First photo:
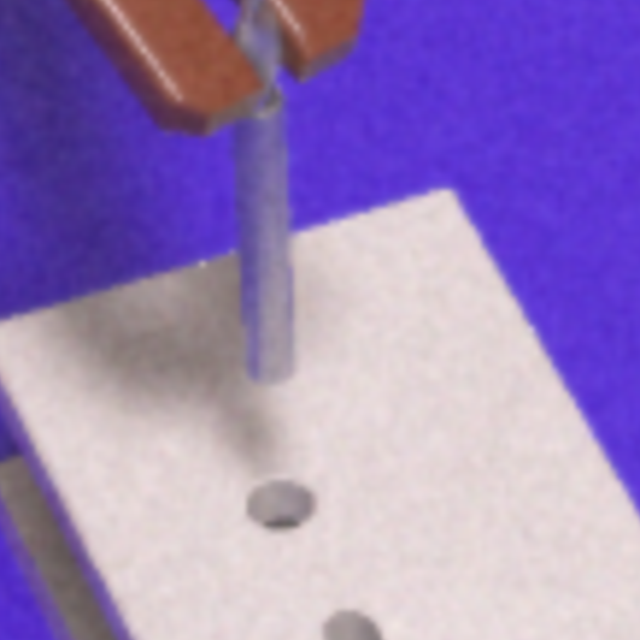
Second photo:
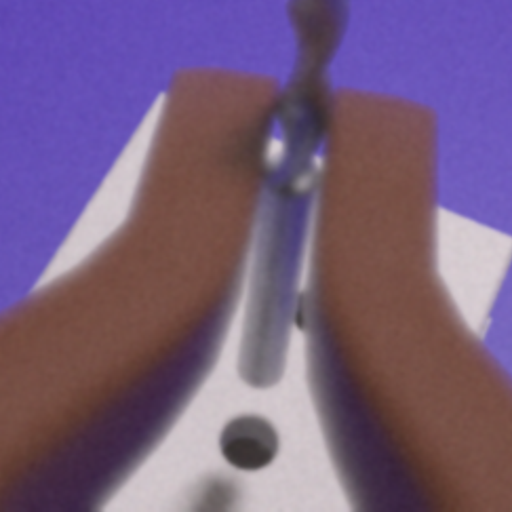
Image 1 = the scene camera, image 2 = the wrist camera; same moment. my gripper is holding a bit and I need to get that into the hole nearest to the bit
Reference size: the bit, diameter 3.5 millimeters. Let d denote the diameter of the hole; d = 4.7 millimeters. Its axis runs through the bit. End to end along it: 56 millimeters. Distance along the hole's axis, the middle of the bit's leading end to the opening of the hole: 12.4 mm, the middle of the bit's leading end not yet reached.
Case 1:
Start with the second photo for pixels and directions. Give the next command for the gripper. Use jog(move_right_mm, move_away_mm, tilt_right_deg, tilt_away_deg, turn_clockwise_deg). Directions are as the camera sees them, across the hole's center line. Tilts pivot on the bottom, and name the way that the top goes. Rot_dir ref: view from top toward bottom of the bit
jog(0.0, 0.4, 0, 0, 0)

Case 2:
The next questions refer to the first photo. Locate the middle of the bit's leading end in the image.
(270, 369)

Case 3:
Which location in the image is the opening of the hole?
(280, 502)

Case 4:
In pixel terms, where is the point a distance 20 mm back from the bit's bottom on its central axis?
(259, 152)

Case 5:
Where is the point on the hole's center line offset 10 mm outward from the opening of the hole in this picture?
(275, 397)

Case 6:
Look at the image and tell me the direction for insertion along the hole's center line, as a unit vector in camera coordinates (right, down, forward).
[0.03, 0.74, 0.67]

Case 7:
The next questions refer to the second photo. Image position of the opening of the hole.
(249, 441)

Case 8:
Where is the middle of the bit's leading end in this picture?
(260, 369)

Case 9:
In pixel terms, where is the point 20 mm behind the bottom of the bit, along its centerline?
(284, 216)

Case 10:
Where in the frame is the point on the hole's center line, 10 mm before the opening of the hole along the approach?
(258, 380)

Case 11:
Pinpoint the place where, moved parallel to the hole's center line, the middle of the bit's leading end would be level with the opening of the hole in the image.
(248, 445)

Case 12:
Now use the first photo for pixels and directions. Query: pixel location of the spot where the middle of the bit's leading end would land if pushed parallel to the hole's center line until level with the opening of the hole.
(277, 499)
